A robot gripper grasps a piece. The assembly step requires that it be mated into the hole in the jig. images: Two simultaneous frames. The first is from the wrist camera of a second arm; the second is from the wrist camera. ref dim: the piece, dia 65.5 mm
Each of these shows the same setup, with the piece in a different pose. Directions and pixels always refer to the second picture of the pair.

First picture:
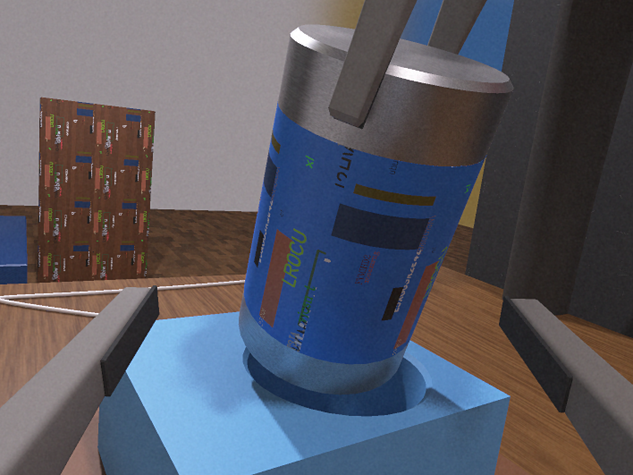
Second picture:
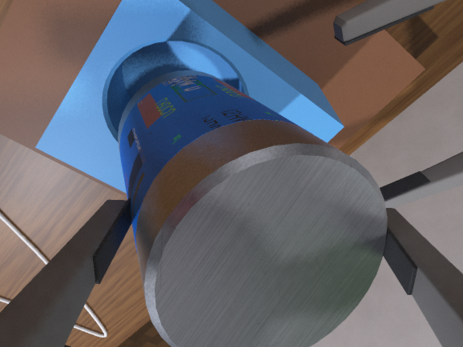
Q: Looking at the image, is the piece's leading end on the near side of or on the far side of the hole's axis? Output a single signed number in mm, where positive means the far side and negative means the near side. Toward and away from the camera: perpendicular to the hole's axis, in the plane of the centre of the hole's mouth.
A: 6.5

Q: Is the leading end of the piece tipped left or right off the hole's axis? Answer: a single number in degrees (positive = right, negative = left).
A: -13

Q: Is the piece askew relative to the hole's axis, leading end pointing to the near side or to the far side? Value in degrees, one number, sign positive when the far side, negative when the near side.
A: 14

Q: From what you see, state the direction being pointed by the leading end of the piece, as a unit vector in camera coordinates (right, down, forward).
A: [-0.31, -0.35, 0.88]

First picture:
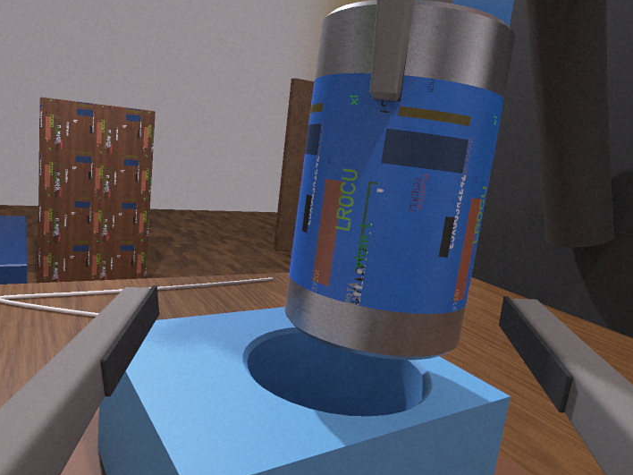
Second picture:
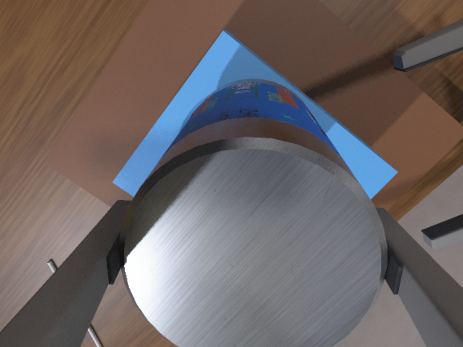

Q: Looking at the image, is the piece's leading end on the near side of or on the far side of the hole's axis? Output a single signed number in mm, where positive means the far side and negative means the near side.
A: -11.2

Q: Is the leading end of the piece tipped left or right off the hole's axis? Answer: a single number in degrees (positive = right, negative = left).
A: 2

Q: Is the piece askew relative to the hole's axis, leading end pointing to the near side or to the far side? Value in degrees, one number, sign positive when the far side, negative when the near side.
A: 0

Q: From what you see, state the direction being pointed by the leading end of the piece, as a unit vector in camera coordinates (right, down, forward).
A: [0.07, -0.31, 0.95]

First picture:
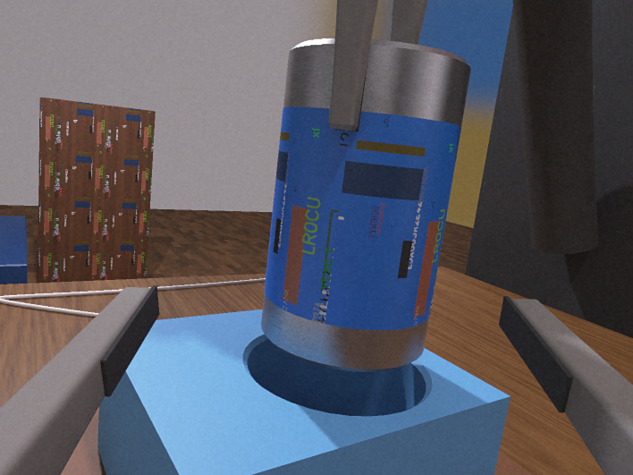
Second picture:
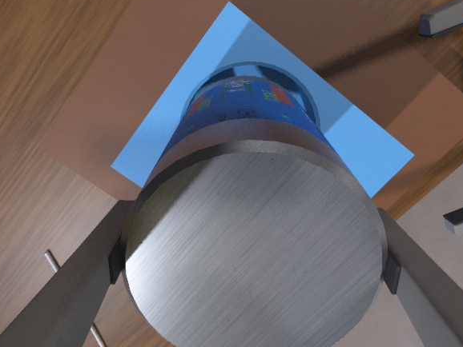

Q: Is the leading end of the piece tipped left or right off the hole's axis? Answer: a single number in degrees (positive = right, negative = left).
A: 0

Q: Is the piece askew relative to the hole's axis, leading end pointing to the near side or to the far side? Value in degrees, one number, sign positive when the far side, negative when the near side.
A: 0

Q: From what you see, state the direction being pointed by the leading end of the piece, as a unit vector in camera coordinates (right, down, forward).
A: [0.03, -0.33, 0.94]

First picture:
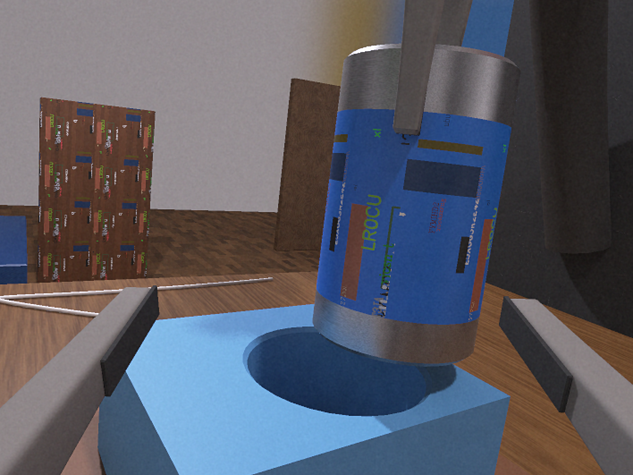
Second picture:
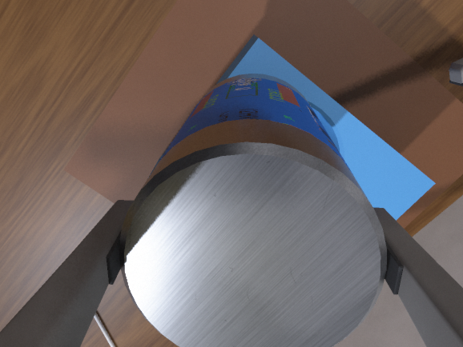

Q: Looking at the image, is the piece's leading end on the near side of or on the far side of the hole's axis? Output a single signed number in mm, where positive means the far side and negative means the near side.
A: -20.4

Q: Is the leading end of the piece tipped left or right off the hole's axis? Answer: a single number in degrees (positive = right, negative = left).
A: 3

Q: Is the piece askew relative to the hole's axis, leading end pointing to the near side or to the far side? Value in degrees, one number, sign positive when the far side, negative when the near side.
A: 0

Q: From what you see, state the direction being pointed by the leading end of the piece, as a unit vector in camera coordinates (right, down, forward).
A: [0.08, -0.35, 0.94]

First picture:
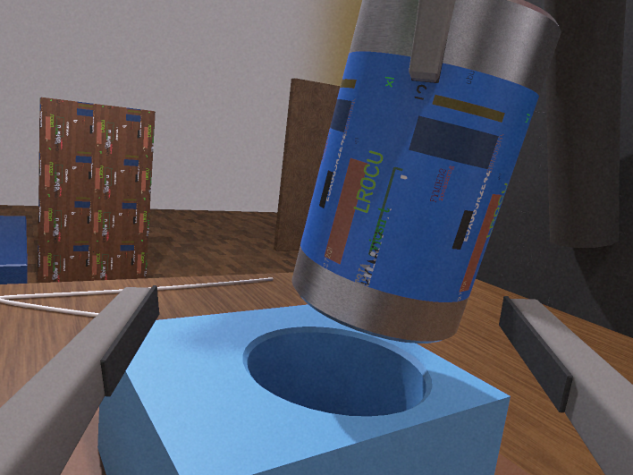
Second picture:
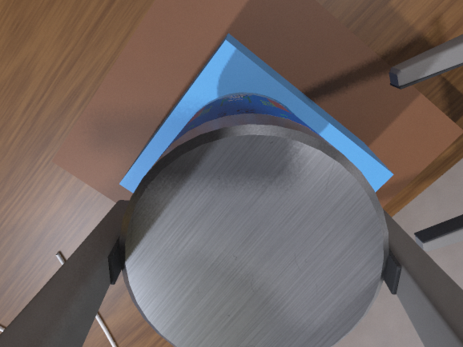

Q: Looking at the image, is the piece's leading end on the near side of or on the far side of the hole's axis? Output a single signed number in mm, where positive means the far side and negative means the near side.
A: -10.6

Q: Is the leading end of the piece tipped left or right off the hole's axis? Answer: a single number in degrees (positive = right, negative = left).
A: -1

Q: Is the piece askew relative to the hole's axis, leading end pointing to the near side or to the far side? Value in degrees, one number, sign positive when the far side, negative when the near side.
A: 8

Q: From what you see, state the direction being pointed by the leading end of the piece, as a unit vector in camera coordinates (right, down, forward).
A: [0.02, -0.23, 0.97]
